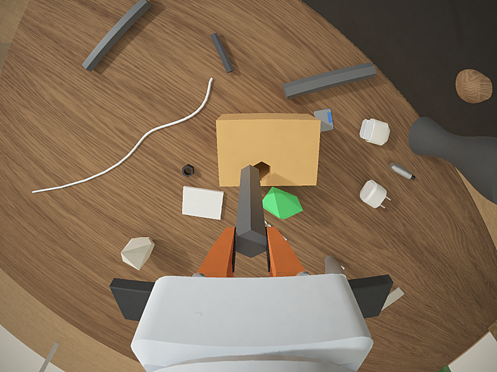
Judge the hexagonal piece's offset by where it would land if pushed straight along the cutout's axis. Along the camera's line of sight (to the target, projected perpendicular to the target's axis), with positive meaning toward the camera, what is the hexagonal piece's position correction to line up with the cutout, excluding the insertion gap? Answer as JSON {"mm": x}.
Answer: {"mm": -3.5}
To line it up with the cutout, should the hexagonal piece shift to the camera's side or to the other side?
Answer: the other side
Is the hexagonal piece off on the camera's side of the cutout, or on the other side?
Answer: the camera's side
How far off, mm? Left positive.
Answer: 10.8 mm
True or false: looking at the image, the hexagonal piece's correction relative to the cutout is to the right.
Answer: True
